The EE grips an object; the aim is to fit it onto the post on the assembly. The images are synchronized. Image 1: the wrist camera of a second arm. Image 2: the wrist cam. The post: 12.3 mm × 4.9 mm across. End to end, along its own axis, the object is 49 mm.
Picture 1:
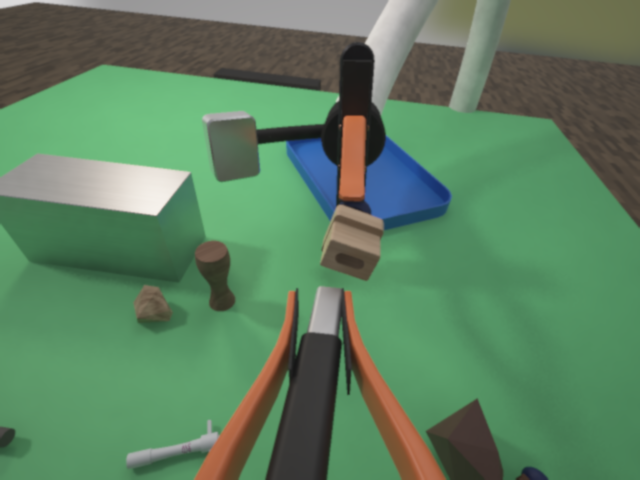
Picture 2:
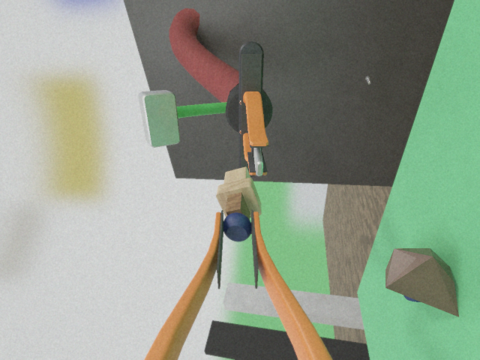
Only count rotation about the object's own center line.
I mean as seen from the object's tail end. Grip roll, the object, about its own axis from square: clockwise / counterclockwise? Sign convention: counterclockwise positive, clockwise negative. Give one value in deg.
18
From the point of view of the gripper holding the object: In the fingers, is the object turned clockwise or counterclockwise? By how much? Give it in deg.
Counterclockwise, 18 degrees
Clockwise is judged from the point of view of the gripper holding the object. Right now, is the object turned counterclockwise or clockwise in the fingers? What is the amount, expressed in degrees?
Counterclockwise, 18 degrees
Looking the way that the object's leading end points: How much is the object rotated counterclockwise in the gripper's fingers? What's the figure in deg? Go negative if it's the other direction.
18
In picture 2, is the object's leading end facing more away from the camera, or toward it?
Away
